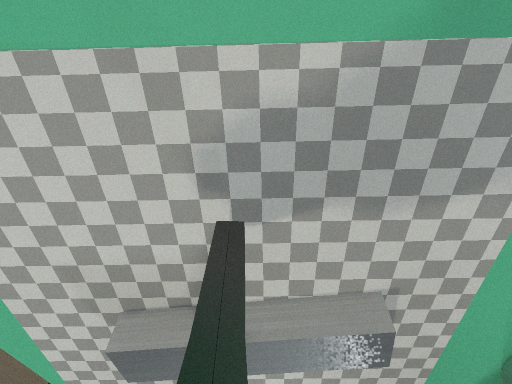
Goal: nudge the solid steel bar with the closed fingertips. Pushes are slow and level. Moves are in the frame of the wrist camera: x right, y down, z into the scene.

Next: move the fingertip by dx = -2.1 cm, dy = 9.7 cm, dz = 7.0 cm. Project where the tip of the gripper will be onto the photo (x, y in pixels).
(205, 372)

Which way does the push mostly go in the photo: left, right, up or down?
down

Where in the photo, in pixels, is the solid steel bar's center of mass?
(250, 338)

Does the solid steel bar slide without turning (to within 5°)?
No
